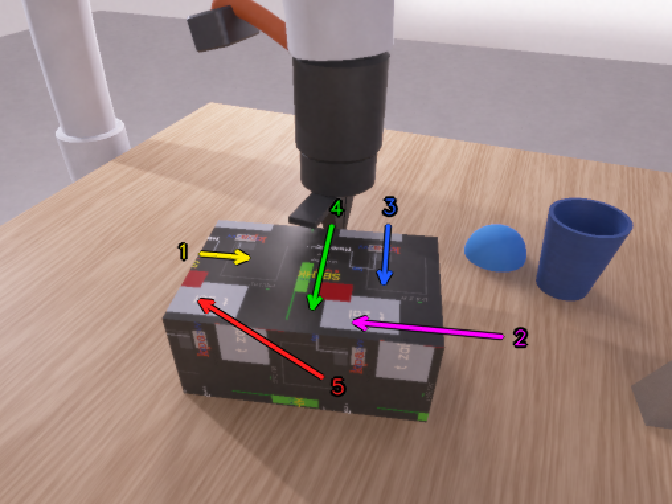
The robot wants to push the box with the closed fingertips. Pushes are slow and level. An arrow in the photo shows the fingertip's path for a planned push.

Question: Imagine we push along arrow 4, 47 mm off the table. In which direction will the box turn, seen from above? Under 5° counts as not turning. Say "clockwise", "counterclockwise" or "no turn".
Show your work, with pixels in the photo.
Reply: The push goes from [331, 226] to [312, 307].
In the photo, it goes mostly down.
The center of mass is at [314, 312]. Projected to the push's height, it's at [314, 301].
The push's line passes through the center of mass.
Pushing down, through the center of mass, slides it with almost no turn.
Answer: no turn
